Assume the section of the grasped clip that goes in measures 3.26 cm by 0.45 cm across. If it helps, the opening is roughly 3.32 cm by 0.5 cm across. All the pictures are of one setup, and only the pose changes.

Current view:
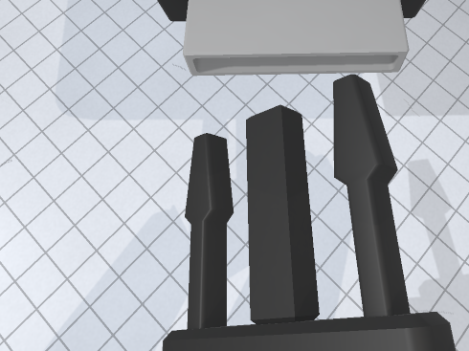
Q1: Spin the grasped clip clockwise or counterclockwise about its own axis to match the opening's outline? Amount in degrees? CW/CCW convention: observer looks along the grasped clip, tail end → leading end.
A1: Clockwise, 39 deg
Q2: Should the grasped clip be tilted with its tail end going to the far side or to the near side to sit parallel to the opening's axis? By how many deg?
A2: 0 deg
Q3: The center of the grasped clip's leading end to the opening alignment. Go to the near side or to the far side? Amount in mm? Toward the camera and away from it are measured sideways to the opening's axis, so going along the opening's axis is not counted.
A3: Far side, 6 mm
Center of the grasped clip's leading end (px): (273, 113)
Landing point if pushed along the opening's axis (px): (273, 47)

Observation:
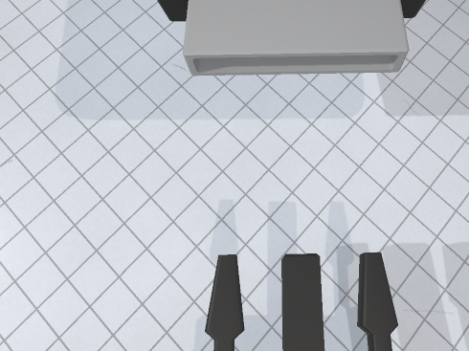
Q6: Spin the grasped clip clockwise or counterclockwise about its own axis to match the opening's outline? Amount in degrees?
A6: Counterclockwise, 5 deg
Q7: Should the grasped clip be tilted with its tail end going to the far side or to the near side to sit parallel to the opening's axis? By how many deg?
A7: 0 deg
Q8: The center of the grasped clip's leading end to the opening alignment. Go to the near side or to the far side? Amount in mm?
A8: Near side, 24 mm
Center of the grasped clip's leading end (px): (300, 254)
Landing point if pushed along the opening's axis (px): (296, 120)

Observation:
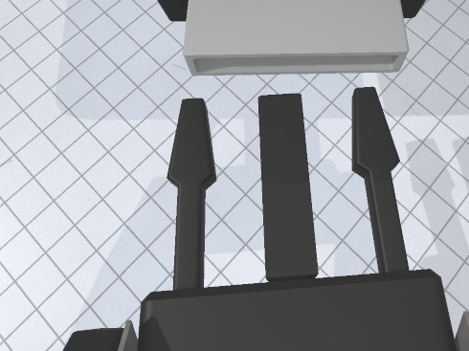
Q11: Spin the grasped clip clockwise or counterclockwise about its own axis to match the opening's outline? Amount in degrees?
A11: 0 deg
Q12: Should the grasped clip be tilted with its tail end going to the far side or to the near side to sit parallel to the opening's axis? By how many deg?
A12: 0 deg
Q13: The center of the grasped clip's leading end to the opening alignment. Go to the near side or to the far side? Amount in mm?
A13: Far side, 1 mm
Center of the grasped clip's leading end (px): (279, 99)
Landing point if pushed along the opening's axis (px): (279, 61)

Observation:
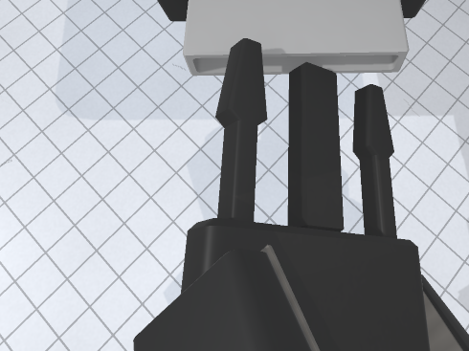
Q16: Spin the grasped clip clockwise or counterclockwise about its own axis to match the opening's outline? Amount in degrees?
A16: Counterclockwise, 36 deg
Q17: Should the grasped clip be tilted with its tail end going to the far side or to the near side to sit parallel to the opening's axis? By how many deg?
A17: Near side, 1 deg
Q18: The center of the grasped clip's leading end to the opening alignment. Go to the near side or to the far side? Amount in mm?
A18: Near side, 2 mm
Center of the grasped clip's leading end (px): (312, 70)
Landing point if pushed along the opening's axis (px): (312, 68)

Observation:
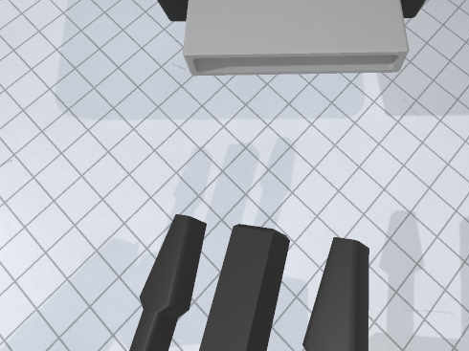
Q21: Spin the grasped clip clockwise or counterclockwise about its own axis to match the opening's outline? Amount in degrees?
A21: Clockwise, 29 deg
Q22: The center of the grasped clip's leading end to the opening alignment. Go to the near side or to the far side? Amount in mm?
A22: 0 mm
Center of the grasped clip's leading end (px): (262, 229)
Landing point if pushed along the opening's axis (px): (263, 64)

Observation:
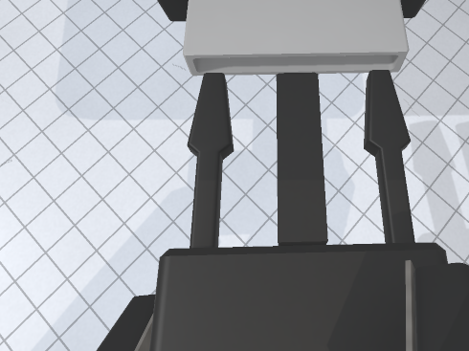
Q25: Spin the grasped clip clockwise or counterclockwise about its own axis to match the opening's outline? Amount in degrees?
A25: 0 deg
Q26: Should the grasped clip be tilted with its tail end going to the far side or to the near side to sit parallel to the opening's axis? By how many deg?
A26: 0 deg
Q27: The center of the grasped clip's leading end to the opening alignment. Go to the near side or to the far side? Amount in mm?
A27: 0 mm
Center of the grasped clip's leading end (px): (296, 77)
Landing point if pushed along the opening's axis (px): (296, 63)

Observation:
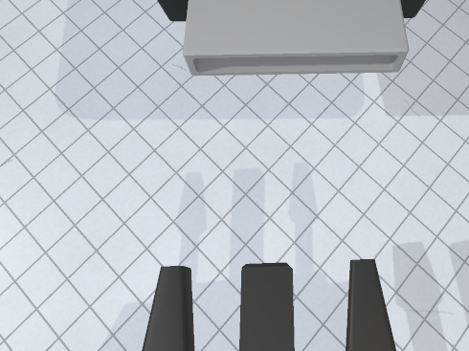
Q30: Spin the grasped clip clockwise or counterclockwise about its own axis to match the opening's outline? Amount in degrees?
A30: Clockwise, 6 deg
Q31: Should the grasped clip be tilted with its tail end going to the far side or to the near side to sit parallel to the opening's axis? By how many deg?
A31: 0 deg
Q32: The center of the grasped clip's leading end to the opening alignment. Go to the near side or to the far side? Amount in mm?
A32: Near side, 4 mm
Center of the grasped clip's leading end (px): (267, 264)
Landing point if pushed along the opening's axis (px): (268, 76)

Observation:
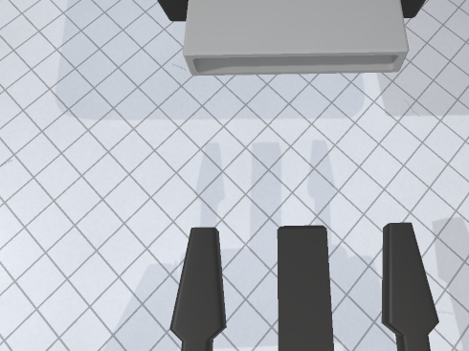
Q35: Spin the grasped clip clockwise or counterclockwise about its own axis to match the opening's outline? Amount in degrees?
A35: 0 deg
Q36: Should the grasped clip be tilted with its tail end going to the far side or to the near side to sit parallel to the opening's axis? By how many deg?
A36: 0 deg
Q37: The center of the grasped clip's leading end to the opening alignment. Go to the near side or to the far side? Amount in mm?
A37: 0 mm
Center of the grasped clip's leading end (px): (301, 227)
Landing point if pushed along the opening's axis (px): (296, 64)
